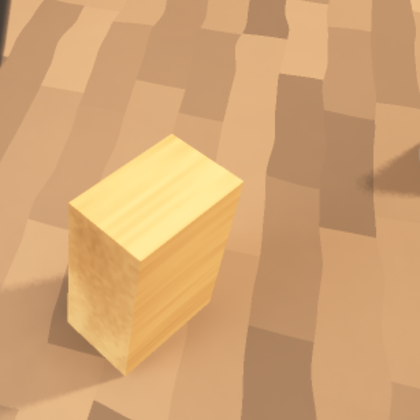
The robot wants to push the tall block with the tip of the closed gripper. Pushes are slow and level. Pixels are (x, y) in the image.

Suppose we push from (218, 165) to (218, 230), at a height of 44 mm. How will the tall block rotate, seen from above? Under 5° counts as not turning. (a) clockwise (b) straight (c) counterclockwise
a
